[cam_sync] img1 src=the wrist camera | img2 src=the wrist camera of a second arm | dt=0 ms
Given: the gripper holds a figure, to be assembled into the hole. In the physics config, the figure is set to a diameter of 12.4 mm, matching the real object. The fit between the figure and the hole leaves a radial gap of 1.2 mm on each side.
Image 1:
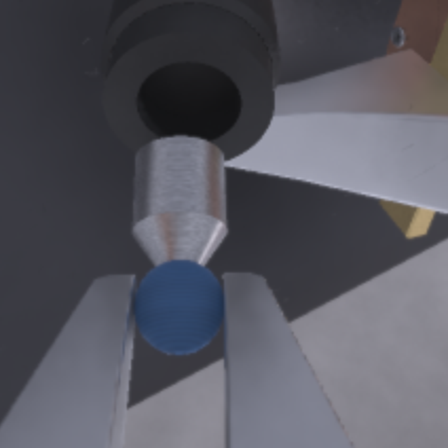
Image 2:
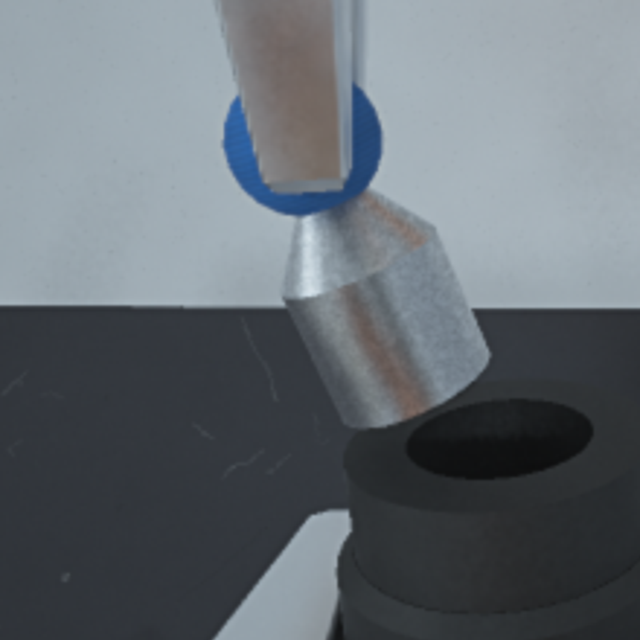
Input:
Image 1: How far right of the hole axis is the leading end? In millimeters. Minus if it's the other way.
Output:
-0.9

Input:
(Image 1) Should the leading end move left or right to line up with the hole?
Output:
right

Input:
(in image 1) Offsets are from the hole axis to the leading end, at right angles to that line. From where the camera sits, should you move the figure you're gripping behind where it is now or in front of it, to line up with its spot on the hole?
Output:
In front

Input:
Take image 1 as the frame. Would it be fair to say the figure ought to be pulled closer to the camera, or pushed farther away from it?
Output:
pulled

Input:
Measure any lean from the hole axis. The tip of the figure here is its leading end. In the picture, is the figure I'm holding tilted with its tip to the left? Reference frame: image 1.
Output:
Yes

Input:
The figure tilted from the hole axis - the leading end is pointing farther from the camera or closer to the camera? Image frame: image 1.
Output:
closer

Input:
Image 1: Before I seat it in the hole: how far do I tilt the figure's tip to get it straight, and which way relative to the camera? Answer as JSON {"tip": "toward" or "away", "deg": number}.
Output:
{"tip": "away", "deg": 17}
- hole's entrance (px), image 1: [189, 104]
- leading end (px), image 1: [179, 156]
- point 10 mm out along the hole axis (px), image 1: [186, 152]
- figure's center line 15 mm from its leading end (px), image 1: [179, 258]
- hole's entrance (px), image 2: [500, 435]
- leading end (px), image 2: [418, 388]
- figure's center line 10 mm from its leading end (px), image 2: [366, 276]
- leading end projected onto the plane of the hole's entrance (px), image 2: [423, 437]
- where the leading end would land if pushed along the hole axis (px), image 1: [181, 137]
